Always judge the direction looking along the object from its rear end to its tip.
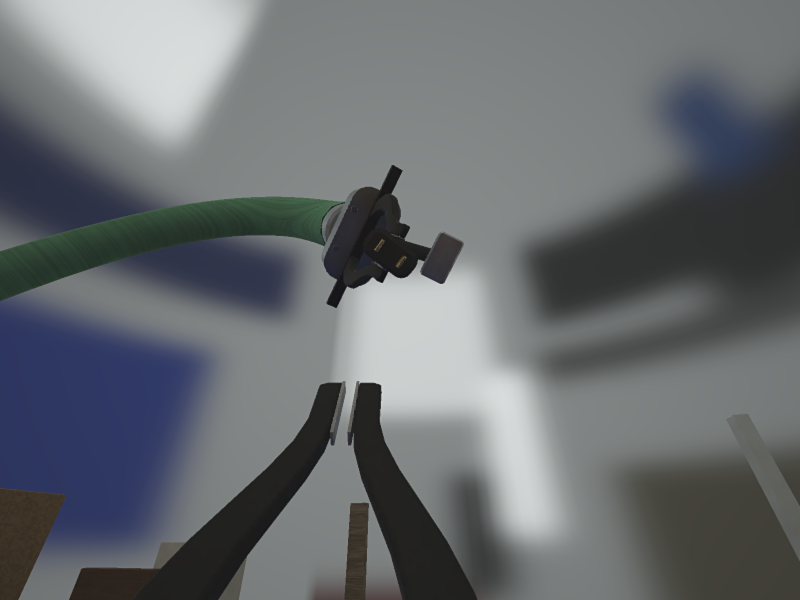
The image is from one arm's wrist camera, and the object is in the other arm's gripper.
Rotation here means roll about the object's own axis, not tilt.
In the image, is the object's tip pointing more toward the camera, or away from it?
toward
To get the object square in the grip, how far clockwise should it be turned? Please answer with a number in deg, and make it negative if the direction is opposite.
+11
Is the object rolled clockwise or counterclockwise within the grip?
counterclockwise
